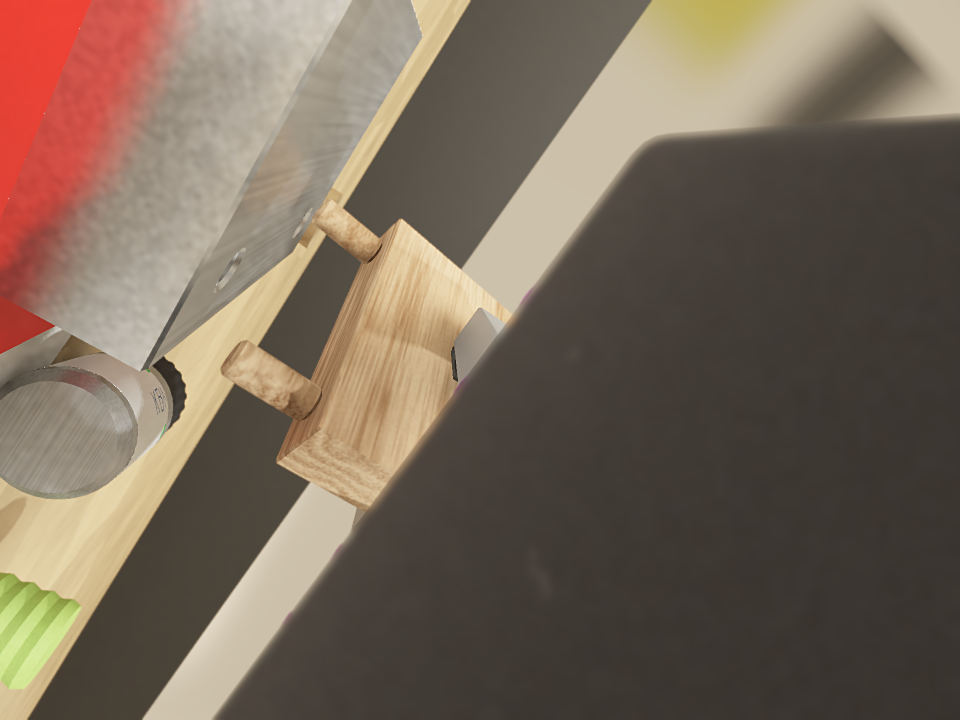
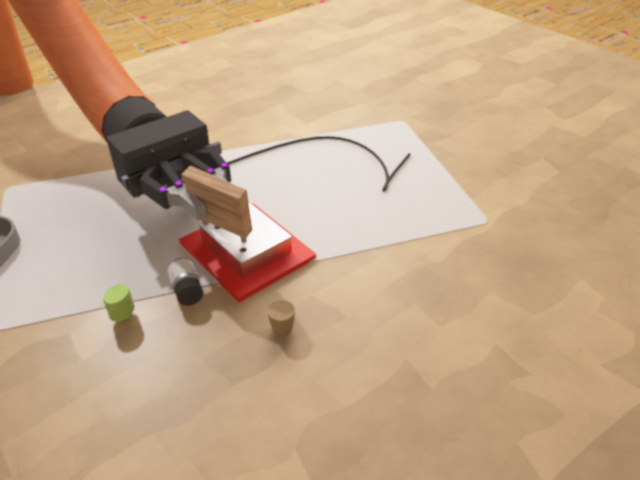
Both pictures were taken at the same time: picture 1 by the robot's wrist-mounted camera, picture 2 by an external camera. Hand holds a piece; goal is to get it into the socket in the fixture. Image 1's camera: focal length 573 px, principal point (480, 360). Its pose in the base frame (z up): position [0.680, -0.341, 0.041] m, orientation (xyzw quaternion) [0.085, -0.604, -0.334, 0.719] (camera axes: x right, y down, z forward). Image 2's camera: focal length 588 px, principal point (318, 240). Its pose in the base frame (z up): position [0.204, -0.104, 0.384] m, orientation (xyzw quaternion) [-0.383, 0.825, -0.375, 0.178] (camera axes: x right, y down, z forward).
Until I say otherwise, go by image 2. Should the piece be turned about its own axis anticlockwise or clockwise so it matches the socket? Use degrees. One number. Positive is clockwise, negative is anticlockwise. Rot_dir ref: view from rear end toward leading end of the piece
21
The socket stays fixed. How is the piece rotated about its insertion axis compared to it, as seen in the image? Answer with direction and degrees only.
counterclockwise 21 degrees
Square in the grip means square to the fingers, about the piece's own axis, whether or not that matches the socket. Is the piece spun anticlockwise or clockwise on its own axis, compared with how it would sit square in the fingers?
Anticlockwise
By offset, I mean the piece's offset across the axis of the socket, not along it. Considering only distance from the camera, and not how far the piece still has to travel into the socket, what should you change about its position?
Move it closer to the camera
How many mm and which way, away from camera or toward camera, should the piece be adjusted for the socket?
4.0 mm toward the camera.
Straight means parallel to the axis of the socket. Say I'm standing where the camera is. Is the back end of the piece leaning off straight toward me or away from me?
Toward
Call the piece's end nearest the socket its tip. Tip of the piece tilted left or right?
Right
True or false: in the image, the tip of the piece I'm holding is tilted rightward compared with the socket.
True
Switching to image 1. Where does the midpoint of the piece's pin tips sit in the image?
(282, 270)
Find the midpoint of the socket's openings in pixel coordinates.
(273, 241)
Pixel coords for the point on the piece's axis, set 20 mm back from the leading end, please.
(374, 337)
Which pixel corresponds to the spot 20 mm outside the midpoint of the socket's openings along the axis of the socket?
(370, 304)
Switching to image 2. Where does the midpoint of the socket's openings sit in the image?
(230, 238)
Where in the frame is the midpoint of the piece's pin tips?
(224, 232)
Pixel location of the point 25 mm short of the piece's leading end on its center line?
(221, 215)
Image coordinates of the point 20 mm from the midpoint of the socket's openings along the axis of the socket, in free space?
(227, 221)
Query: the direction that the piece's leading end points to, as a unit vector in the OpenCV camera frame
[0.01, 0.61, 0.79]
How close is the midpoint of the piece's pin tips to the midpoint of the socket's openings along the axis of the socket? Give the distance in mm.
4.3 mm
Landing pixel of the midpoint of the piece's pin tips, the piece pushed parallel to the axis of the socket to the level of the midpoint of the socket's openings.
(225, 235)
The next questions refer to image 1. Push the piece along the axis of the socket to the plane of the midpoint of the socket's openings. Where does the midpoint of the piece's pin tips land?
(259, 256)
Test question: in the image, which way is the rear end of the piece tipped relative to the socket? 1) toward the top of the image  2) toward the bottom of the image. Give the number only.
2
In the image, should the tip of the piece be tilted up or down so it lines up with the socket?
down
